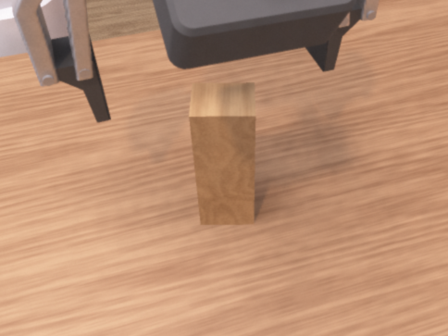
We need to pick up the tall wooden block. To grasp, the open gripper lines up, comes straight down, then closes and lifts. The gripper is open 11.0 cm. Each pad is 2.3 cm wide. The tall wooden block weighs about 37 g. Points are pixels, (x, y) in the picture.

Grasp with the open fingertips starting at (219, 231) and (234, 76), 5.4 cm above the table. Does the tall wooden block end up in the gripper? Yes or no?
Yes
